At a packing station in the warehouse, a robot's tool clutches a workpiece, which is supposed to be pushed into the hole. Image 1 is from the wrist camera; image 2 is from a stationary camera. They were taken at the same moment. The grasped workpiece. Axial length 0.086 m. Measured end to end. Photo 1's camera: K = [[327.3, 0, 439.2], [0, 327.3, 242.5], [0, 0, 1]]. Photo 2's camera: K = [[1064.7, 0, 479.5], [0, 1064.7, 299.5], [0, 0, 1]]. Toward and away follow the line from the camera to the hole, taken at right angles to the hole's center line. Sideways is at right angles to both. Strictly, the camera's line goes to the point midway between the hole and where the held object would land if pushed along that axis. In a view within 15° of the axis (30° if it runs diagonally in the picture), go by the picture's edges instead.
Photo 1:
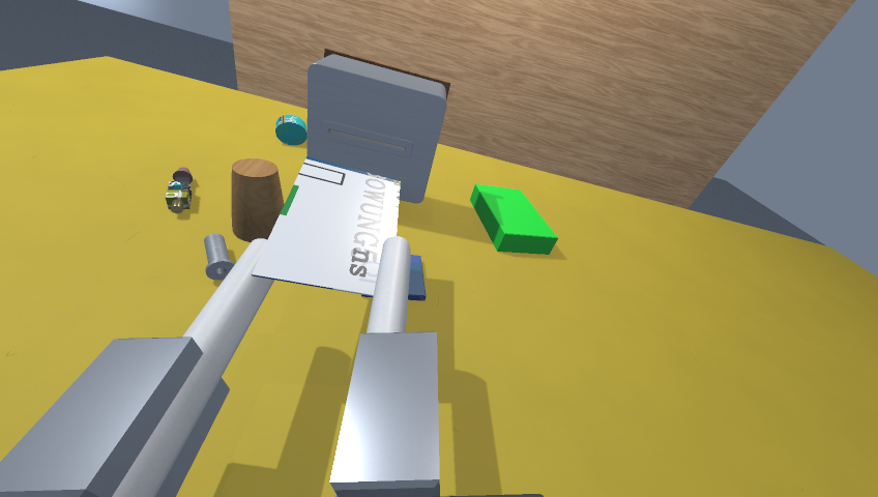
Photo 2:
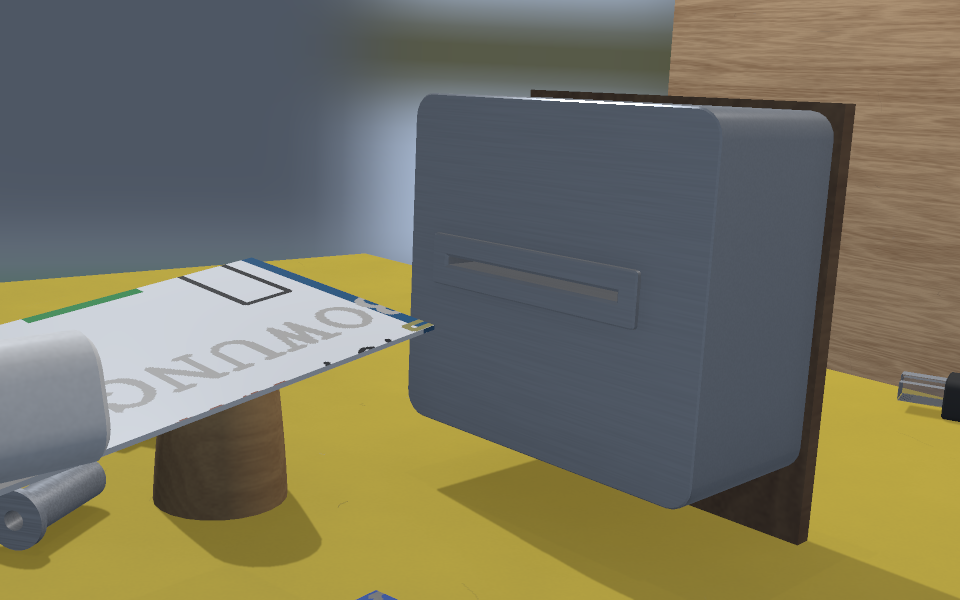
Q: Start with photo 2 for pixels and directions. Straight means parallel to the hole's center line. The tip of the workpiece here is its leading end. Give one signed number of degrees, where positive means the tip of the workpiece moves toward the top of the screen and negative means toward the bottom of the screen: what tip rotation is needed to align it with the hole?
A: -9
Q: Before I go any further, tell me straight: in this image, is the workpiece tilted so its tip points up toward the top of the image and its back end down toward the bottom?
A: Yes
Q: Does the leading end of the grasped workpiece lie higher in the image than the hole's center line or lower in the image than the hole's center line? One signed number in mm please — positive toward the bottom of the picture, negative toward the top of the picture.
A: -2.1
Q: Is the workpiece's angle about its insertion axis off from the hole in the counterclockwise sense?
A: No.
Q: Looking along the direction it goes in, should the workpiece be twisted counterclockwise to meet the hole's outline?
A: Yes.
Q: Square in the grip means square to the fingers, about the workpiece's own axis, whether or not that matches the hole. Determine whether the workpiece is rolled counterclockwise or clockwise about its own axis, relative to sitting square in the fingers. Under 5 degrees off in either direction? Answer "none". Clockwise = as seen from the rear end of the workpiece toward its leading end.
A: clockwise
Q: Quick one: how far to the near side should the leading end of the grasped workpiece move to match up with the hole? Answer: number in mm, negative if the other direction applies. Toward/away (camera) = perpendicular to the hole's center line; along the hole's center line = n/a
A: -3.6
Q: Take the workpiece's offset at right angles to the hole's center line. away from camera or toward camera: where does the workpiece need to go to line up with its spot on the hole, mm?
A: away from camera, 3.6 mm
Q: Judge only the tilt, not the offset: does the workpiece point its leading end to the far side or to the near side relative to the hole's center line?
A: far side
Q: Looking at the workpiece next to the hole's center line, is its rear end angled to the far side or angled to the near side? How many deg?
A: near side, 3 degrees
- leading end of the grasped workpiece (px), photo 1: (355, 169)
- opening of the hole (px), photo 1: (367, 140)
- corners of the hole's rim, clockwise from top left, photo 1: (329, 129), (404, 147), (404, 150), (328, 132)
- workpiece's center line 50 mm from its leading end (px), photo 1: (340, 227)
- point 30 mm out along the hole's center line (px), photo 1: (358, 155)
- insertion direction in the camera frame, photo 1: [0.00, -0.59, 0.81]
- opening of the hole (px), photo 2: (524, 277)
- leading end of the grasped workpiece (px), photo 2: (336, 290)
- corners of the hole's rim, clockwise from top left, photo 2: (447, 256), (614, 292), (614, 301), (447, 264)
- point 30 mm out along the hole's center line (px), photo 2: (427, 289)
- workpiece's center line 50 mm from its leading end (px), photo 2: (104, 363)
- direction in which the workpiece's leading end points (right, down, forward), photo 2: [0.67, -0.25, 0.70]
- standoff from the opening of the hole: 56.5 mm
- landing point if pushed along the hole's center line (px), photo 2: (534, 267)
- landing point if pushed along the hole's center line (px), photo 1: (371, 137)
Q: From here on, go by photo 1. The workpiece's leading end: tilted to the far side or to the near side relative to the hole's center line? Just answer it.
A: near side
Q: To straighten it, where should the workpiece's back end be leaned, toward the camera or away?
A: It should be leaned toward the camera.
